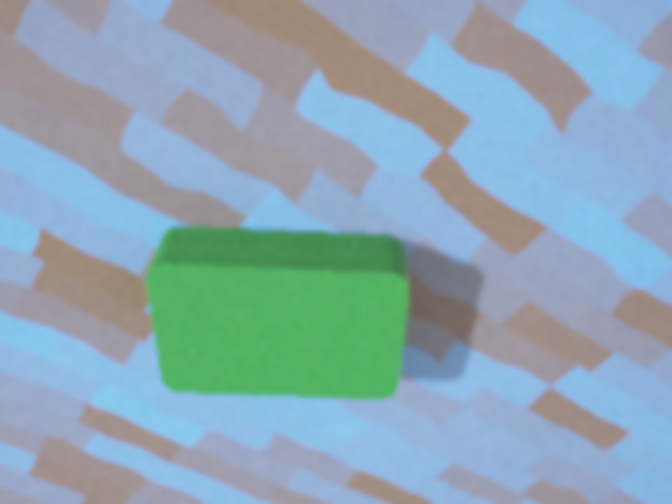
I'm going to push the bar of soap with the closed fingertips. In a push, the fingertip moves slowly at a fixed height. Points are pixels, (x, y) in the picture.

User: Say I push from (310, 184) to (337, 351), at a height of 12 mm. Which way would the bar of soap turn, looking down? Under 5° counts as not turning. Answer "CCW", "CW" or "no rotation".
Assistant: CW

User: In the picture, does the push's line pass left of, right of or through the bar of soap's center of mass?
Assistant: Right of it

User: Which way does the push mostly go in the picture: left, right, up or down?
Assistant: down
